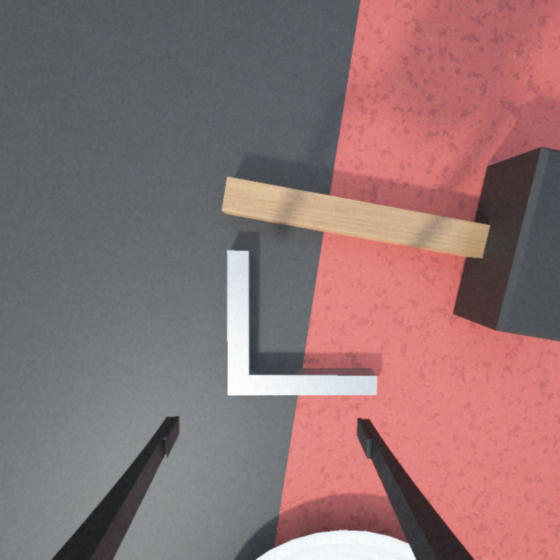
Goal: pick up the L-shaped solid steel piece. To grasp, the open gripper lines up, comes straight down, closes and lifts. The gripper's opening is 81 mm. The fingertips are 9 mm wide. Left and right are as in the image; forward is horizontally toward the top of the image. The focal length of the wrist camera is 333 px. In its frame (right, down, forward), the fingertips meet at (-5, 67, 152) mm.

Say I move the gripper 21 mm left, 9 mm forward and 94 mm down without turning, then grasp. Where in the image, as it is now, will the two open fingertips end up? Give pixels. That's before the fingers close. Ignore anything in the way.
(185, 343) and (295, 345)

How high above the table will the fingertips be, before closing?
4 mm

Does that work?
Yes

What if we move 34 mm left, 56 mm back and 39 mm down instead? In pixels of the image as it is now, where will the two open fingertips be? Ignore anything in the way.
(142, 480) and (280, 480)

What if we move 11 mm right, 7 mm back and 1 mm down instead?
(205, 436) and (379, 437)

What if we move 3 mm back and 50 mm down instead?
(202, 384) and (335, 386)

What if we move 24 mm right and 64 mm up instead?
(203, 551) and (501, 551)
